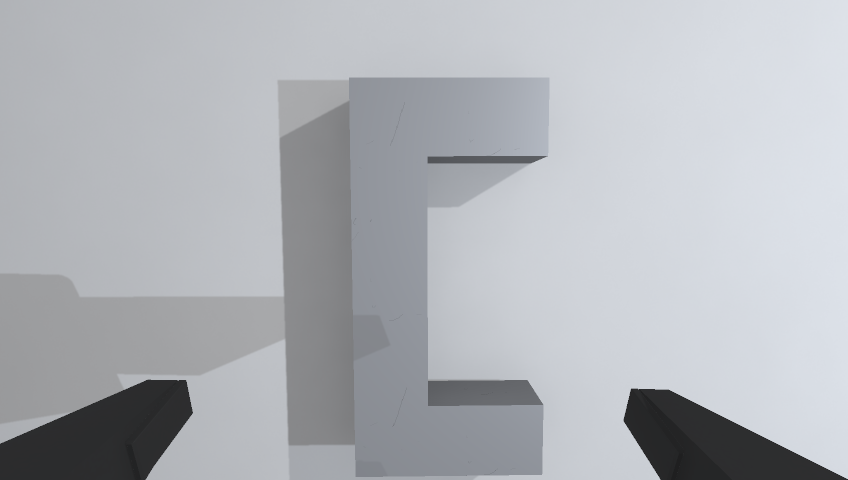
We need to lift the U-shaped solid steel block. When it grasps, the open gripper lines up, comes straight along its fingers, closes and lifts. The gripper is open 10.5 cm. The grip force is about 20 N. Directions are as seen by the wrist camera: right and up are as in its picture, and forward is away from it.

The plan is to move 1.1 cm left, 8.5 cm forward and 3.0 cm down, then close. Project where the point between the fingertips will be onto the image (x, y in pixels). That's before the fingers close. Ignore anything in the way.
[392, 390]

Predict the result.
A finger hits the U-shaped solid steel block on the way in.

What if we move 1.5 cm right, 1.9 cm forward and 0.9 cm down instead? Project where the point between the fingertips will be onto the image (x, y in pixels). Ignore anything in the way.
[464, 405]

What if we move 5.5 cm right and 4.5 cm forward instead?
[570, 348]

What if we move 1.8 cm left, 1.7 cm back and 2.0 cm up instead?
[316, 331]
